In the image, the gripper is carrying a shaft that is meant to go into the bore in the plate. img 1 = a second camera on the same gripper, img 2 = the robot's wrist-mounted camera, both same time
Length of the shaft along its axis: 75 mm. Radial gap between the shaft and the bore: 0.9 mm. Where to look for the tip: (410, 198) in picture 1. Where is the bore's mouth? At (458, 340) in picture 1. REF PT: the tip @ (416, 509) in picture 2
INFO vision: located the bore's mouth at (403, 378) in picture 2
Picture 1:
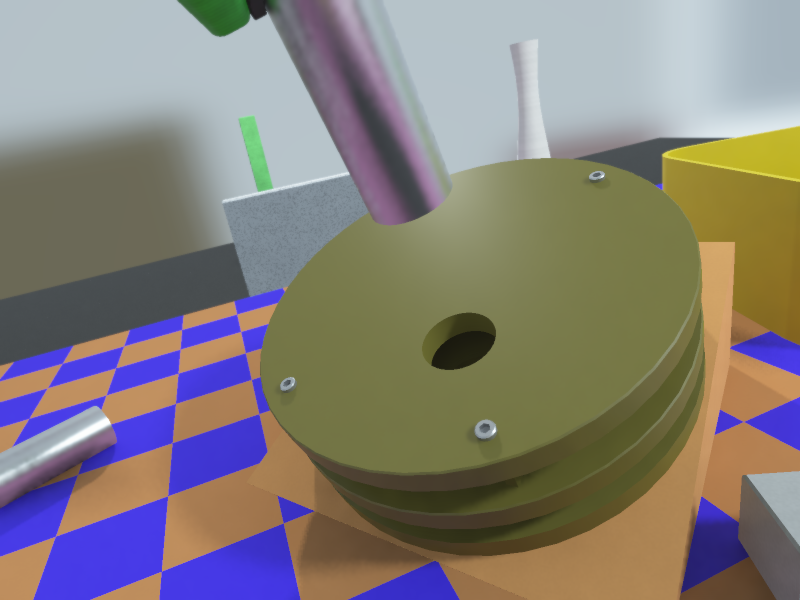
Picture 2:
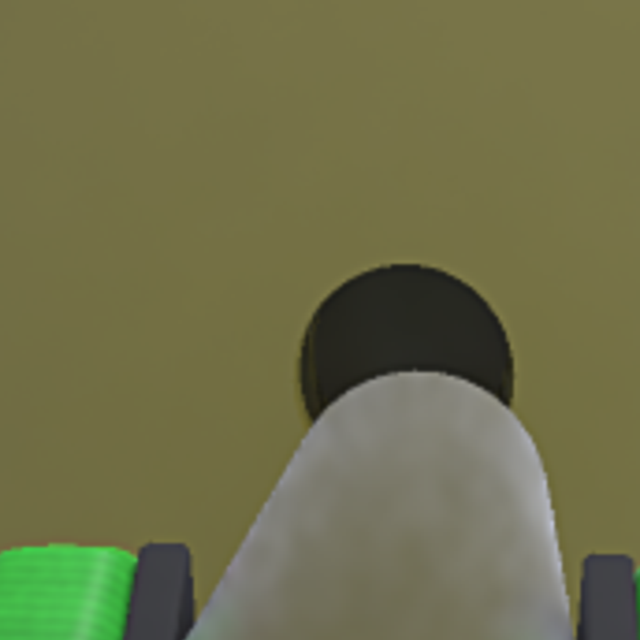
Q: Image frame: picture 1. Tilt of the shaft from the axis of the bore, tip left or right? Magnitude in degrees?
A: 1 deg right

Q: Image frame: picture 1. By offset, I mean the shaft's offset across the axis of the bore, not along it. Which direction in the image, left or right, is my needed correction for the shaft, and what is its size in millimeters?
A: Left, 3.0 mm

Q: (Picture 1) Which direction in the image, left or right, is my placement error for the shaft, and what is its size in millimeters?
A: Right, 3.0 mm

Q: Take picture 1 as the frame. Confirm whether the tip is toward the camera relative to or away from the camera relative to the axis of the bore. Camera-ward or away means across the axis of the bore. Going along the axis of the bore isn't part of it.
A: toward

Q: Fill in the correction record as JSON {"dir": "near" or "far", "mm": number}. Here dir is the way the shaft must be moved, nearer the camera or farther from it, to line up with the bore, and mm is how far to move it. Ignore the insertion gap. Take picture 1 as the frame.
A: {"dir": "far", "mm": 2.3}
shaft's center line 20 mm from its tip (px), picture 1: (370, 106)
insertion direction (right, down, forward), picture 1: [0.37, 0.72, 0.59]
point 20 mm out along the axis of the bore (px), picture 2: (396, 411)
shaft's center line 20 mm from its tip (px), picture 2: (404, 575)
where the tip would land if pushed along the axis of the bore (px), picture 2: (428, 414)
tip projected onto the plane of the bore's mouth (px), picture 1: (471, 340)
